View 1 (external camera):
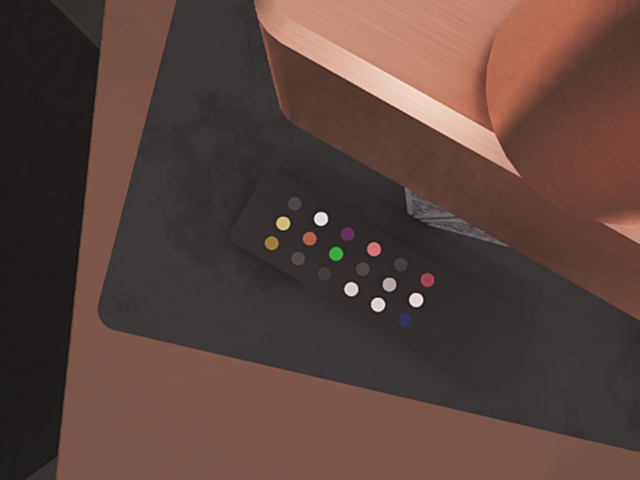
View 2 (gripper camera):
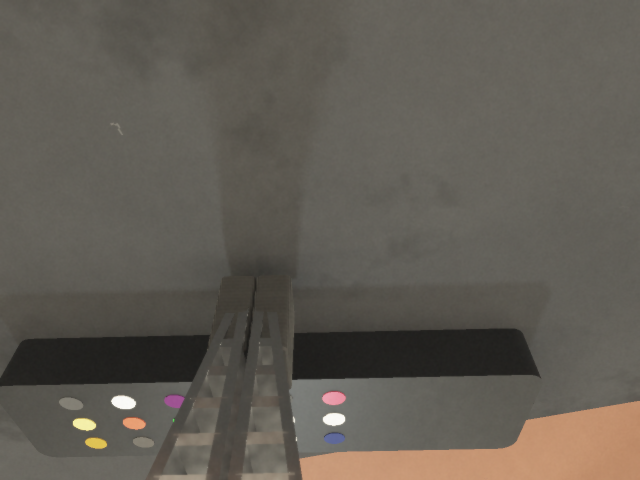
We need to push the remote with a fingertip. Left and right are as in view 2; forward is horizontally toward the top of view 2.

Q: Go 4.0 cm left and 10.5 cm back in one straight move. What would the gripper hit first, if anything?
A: The remote
